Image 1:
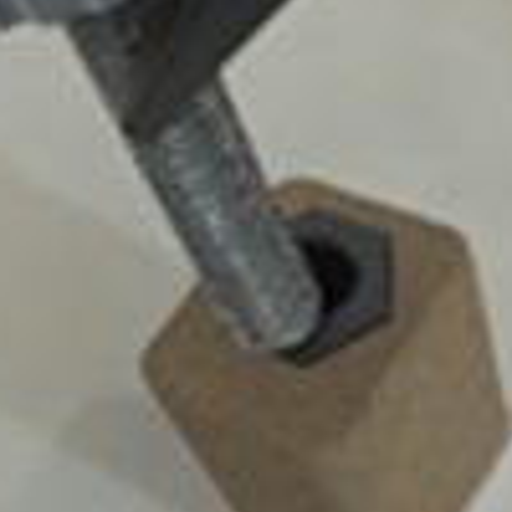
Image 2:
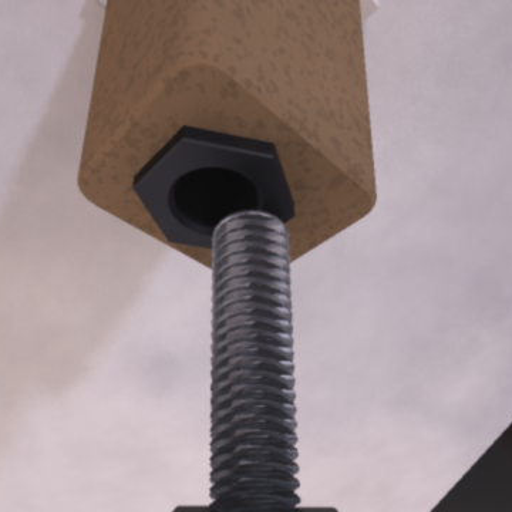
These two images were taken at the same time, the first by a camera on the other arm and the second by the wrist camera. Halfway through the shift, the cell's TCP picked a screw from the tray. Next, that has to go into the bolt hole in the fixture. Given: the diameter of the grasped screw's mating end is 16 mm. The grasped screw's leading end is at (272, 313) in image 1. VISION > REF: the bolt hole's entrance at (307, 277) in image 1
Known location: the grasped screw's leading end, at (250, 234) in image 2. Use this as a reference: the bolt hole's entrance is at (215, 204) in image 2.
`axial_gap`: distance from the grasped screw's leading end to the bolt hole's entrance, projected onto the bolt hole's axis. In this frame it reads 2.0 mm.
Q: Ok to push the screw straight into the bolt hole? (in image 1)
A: Not yet. Shift the screw 0.76 cm to the right and 0.56 cm away from the viewer. Then guide it straight in.
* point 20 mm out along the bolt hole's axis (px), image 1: (274, 201)
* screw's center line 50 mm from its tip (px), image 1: (170, 104)
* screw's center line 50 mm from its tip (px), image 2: (254, 467)
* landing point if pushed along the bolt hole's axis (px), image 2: (250, 227)
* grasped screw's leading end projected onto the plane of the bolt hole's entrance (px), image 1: (275, 320)
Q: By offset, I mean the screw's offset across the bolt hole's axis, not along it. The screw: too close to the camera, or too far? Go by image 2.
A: Too far
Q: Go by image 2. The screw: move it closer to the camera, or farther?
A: Closer
